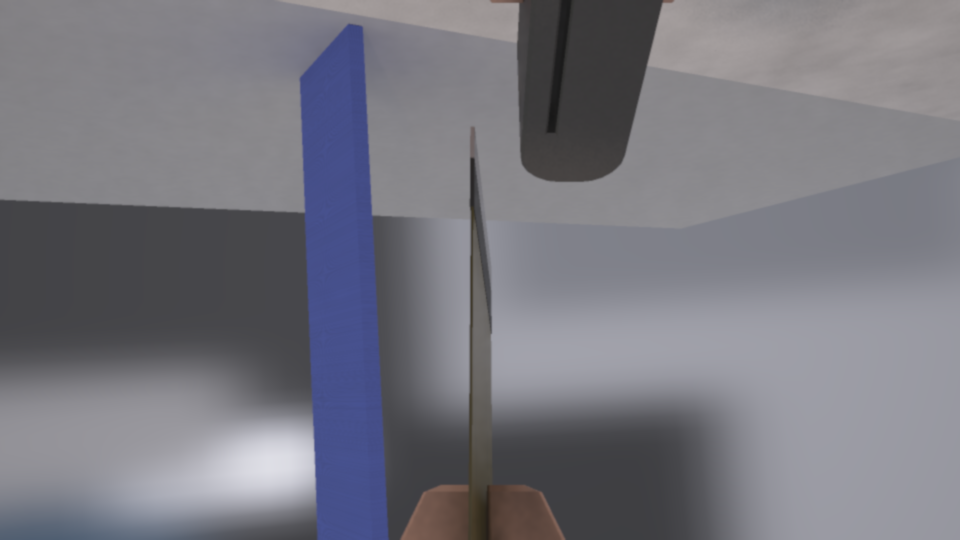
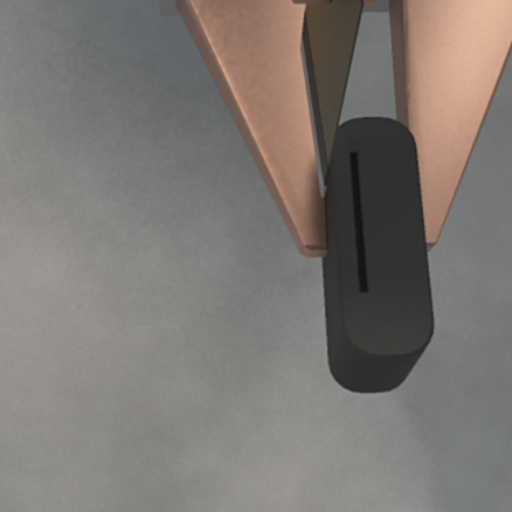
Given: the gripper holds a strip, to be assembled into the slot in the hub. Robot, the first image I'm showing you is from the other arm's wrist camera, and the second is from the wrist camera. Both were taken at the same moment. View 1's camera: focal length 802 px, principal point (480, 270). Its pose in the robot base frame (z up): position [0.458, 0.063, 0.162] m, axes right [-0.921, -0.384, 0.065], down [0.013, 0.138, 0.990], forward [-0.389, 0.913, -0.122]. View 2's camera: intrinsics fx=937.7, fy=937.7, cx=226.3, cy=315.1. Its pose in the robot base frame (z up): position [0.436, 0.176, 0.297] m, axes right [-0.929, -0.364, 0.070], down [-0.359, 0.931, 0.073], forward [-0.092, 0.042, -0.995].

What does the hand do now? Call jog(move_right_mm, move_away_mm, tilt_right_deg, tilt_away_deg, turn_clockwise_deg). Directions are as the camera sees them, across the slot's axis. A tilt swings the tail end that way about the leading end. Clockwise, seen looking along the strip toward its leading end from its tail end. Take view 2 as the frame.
jog(11.9, -2.3, 0, 0, 4)

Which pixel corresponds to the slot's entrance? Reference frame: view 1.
(559, 67)

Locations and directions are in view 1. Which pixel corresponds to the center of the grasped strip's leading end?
(482, 205)

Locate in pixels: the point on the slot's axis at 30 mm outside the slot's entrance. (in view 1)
(571, 248)

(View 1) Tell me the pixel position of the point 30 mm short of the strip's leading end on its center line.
(482, 454)

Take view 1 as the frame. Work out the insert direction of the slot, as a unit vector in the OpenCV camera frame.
[0.00, -0.86, 0.51]

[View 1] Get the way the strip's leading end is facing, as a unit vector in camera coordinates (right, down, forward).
[0.00, -0.86, 0.51]

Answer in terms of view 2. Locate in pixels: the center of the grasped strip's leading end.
(311, 120)

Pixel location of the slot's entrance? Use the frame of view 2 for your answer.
(358, 219)

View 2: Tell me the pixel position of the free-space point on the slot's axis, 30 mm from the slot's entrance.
(383, 139)

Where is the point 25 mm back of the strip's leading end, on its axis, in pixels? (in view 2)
(326, 25)

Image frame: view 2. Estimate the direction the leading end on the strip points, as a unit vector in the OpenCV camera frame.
[0.00, 0.33, 0.94]

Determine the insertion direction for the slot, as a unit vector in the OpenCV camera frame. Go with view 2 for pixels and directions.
[0.00, 0.33, 0.94]

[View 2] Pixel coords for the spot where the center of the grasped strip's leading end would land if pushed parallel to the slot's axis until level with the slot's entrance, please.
(300, 195)

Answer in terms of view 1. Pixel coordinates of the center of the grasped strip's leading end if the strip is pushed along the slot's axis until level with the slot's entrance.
(481, 39)
